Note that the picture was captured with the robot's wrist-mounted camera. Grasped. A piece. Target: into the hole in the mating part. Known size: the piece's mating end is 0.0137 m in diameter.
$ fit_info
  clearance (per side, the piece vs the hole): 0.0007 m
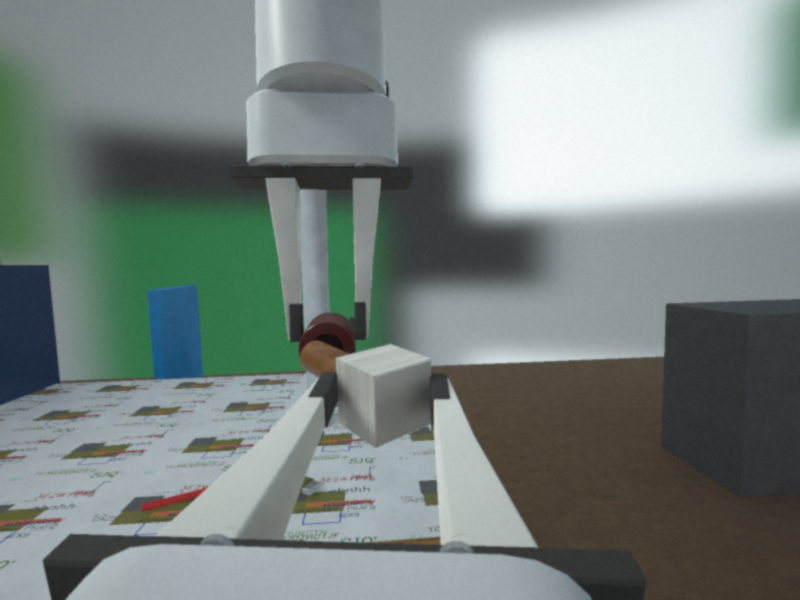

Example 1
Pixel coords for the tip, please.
(314, 356)
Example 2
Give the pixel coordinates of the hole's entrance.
(326, 350)
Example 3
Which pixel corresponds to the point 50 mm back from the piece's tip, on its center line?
(385, 392)
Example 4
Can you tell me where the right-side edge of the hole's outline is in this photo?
(343, 349)
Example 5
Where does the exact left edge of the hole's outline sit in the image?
(310, 350)
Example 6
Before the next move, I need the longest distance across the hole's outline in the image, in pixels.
34 px
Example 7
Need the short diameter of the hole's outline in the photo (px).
32 px
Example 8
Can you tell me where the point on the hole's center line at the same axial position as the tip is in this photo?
(325, 357)
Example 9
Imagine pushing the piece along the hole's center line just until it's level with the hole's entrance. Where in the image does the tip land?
(317, 349)
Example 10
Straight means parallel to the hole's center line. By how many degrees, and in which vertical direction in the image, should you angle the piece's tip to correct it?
2° down
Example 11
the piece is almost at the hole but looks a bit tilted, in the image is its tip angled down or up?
its tip is angled up.
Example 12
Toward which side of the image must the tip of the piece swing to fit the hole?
Right
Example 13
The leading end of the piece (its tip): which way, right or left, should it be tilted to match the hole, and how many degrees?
Right, 33°
